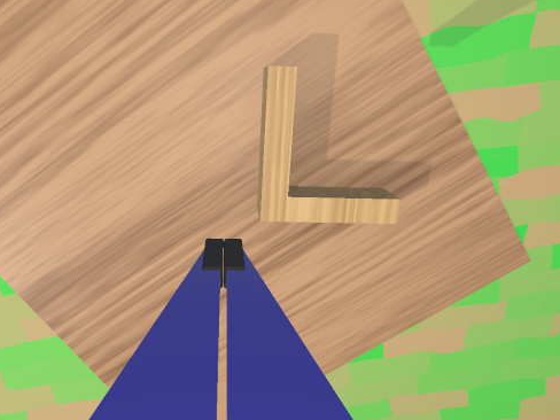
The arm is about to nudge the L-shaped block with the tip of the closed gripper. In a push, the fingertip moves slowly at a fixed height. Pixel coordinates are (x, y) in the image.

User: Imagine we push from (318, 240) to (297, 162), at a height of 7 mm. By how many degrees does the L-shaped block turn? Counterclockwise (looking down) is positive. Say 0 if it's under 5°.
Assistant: 0
